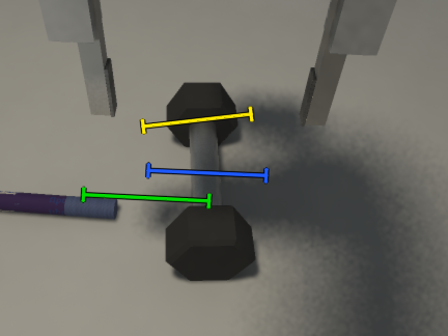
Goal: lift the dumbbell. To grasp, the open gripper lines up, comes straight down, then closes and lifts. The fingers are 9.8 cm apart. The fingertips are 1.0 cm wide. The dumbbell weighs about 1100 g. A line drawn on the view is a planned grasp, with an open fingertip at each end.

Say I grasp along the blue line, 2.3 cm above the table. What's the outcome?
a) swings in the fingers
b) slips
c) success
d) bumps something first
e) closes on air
c
